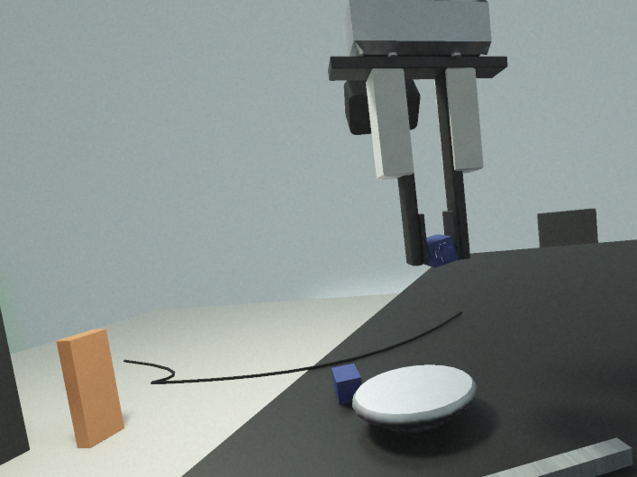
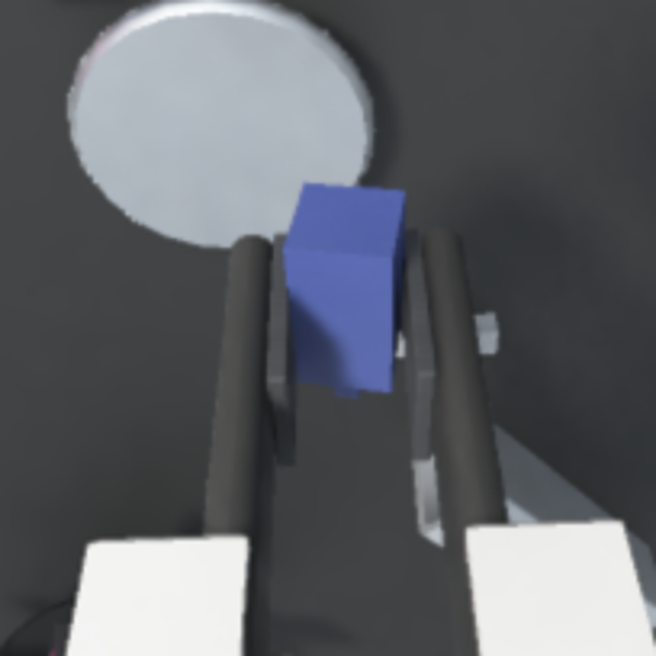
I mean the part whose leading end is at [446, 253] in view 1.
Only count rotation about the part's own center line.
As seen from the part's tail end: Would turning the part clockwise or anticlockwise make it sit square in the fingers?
anticlockwise
